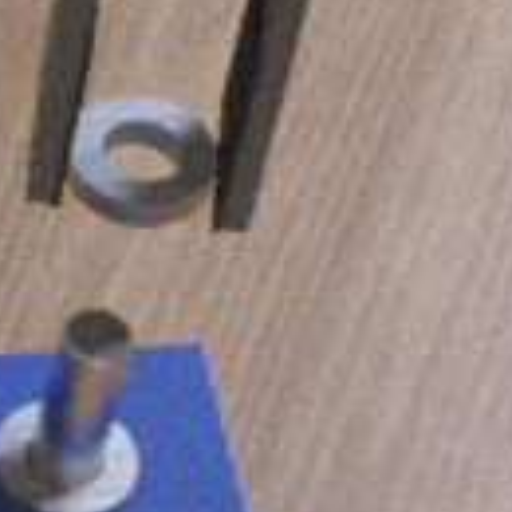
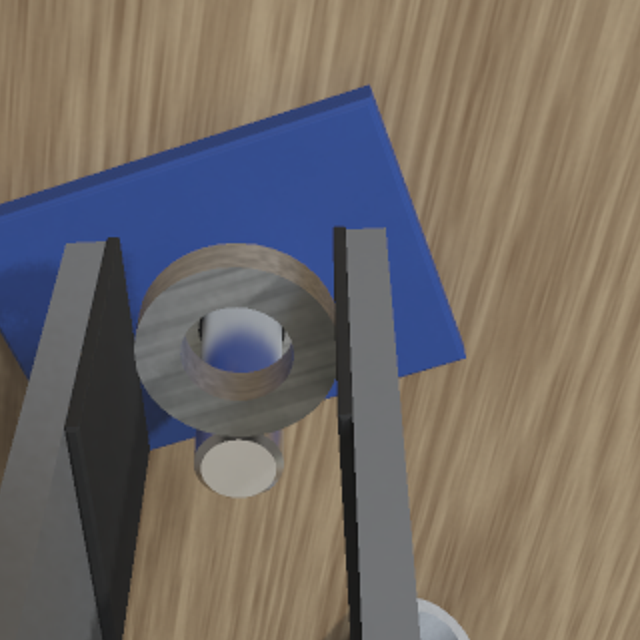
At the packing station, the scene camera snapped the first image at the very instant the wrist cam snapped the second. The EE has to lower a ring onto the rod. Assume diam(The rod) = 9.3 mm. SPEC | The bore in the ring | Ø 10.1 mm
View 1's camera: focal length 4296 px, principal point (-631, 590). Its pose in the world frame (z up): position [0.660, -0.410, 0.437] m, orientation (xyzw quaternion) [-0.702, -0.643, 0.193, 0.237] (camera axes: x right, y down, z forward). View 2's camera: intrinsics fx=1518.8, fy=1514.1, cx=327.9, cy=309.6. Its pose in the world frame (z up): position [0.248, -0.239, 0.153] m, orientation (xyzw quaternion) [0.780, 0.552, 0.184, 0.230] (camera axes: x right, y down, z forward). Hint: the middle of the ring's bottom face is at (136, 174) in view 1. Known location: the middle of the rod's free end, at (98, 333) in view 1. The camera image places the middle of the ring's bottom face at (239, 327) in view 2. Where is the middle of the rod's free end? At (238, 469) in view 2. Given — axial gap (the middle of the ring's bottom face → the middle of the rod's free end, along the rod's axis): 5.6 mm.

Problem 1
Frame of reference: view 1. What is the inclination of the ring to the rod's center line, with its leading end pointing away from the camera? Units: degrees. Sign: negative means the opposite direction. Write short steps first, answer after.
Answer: If it were straight, the ring would be seen about 43° from end-on
It's seen about 44° from end-on
Its rear end leans 44 - 43 = 1° away from the camera, so its leading end points towards the camera
Answer: -1
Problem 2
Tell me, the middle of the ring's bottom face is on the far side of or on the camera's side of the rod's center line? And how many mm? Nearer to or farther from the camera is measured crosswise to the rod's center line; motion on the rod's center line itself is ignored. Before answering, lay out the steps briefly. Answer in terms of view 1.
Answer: View 1: leading end at (136, 174), rod at (98, 333)
View 2: leading end at (239, 327), rod at (238, 469)
Let g be the gap along the axis, d the offset away from view 1's camera, and s the offset to the right in view 1
s ≈ -0.6 mm
In view 1 it looks 20.1 mm out along the axis: 0.65 g + 0.76 d = 20.1
In view 2 it looks -12.9 mm out along the axis: 0.65 g - 0.76 d + 0.01 s = -12.9
Solving: g = 5.5 mm, d = 21.7 mm
Answer: Far side, 21.7 mm
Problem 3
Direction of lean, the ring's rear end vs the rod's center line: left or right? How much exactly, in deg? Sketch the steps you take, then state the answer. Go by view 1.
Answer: Leading end at (136, 174)
10 mm back along its center line: (149, 118)
If it were straight, that would be at (151, 120)
The difference has a component of 2.1 px left
At about 8.32 px/mm, that's 2.1 / 8.32 = 0.3 mm
Its rear end leans asin(0.3 / 10) = 2° that way, so its leading end points right
Answer: Left, 2°
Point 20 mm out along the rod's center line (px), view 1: (128, 226)
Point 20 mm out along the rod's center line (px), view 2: (235, 610)
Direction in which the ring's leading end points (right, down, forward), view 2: [-0.01, -0.54, 0.84]
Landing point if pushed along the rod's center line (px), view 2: (240, 293)
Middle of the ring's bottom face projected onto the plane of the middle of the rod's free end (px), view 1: (128, 204)
